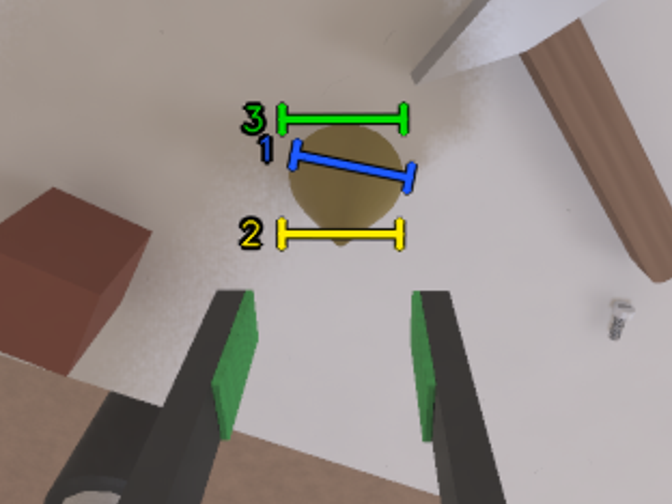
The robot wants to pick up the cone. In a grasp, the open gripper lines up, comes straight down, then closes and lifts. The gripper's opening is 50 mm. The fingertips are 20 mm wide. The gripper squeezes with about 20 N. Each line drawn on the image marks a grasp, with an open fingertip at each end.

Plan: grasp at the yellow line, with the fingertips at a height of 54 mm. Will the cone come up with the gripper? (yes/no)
yes
